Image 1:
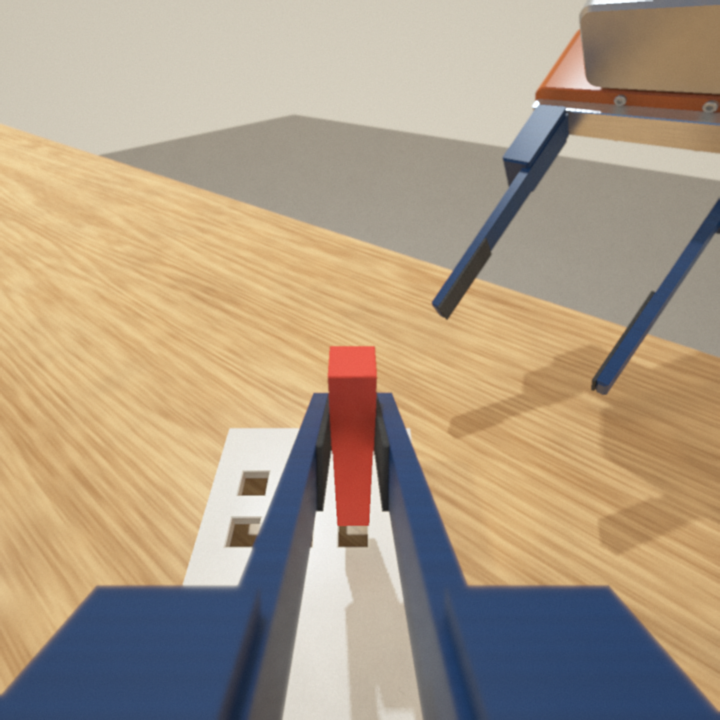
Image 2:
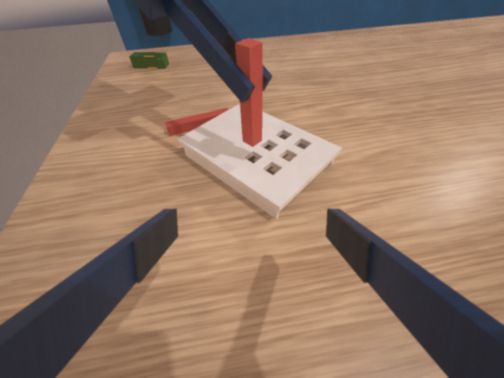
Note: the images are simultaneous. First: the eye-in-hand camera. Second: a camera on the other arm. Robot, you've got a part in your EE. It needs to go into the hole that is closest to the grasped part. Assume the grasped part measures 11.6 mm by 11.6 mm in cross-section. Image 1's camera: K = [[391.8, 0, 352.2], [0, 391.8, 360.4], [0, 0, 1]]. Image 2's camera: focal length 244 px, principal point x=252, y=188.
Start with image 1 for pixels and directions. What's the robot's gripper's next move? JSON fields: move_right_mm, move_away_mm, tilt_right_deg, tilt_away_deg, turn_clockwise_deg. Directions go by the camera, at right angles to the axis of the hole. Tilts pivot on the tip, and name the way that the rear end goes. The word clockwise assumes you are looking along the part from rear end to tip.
{"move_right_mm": 0.0, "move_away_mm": 0.1, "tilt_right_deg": 0, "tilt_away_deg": 0, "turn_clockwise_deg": 0}
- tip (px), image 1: x=353, y=510
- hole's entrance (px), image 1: x=353, y=531
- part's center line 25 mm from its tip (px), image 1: x=352, y=472
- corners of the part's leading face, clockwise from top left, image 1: x=337, y=496, x=368, y=496, x=369, y=526, x=336, y=526
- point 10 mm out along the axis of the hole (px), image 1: x=353, y=519
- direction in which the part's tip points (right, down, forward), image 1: [0.00, 0.75, 0.66]
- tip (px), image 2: x=252, y=141
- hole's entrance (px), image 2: x=253, y=156
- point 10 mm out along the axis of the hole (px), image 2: x=252, y=147
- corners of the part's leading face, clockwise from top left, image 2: x=242, y=141, x=252, y=135, x=262, y=140, x=252, y=147
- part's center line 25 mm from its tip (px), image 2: x=251, y=114
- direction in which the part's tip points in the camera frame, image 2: [0.03, 0.67, 0.74]
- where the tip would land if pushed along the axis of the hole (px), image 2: x=253, y=156
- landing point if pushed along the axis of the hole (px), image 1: x=353, y=531
